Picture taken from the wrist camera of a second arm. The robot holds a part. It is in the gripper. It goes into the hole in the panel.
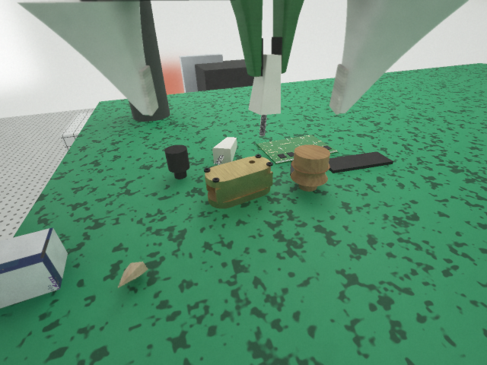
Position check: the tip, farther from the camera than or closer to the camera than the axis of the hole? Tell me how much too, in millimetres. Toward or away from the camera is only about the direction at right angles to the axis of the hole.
Can't tell exactly from this view: probably between 4.0 mm farther and 14.0 mm farther. I'd look again from closer, or from another side.

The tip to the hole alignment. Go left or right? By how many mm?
Left, 10.6 mm

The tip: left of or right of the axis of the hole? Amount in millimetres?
Right, 10.6 mm

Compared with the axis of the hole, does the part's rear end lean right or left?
Right

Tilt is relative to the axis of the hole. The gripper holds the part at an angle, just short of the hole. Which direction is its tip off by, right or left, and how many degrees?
Left, 5 degrees

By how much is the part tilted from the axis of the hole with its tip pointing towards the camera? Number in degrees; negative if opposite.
3

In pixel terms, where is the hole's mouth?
x=251, y=161

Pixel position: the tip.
x=262, y=135

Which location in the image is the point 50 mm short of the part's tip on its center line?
x=267, y=82

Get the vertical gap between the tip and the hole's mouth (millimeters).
27.1 mm

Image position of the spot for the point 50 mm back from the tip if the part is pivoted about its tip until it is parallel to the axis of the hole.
x=262, y=82

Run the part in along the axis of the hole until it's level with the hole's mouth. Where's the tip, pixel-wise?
x=261, y=159
